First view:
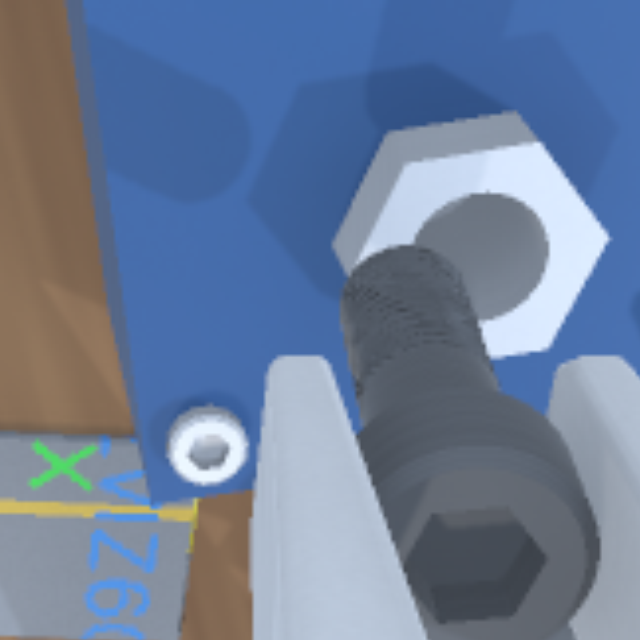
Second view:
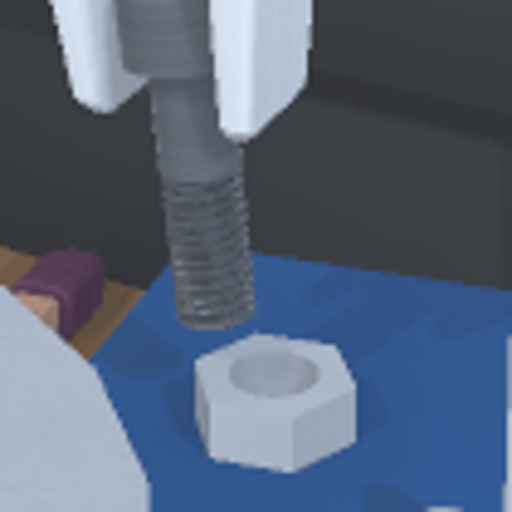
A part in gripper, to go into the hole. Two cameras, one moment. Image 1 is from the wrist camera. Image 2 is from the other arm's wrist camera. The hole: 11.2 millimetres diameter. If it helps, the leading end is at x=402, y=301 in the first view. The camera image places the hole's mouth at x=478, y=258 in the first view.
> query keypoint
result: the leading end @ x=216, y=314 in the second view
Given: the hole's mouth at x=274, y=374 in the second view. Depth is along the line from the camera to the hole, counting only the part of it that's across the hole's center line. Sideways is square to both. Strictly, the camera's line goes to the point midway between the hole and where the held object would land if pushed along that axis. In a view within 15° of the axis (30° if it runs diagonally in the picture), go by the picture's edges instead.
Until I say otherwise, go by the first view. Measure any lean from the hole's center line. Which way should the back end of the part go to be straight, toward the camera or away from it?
Away from the camera, by 3°.

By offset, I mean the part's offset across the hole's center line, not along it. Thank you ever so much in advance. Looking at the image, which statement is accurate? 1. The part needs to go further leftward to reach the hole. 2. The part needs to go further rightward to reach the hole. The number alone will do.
2

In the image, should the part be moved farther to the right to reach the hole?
Yes
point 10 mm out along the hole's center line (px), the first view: x=509, y=307
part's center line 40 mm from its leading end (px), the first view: x=468, y=551
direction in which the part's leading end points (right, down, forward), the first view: [0.10, -0.47, 0.88]
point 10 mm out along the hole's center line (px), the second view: x=274, y=300
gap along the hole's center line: 7 mm
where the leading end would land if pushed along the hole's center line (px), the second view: x=217, y=363
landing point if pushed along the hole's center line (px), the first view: x=385, y=269

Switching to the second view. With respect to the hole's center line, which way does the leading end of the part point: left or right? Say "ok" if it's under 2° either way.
right
